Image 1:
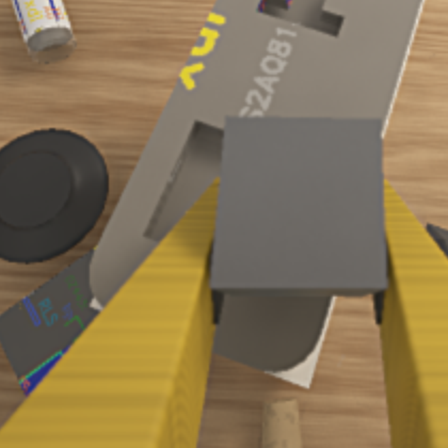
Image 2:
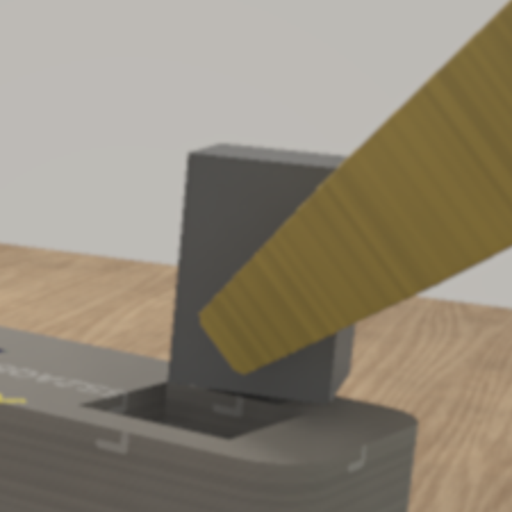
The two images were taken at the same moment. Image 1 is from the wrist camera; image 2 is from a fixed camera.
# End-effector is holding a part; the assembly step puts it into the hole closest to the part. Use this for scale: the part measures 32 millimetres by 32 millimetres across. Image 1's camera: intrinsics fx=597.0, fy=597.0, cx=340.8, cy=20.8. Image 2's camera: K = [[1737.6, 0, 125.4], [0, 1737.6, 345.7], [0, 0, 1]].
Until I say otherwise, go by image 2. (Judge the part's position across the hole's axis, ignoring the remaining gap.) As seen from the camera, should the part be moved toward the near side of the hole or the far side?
near
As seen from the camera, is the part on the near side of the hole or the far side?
far
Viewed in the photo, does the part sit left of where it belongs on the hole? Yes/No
No
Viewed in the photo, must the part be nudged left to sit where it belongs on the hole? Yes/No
Yes
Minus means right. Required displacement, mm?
12.3 mm
